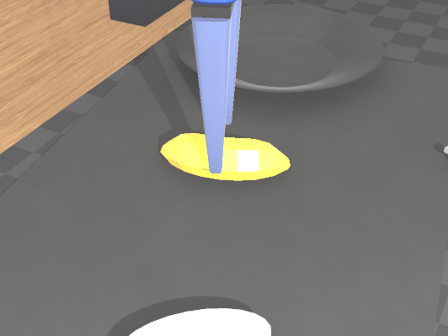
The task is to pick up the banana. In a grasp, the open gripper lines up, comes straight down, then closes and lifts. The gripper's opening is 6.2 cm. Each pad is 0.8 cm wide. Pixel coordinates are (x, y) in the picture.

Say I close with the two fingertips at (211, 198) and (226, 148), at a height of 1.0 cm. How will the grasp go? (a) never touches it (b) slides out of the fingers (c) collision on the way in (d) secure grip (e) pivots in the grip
d
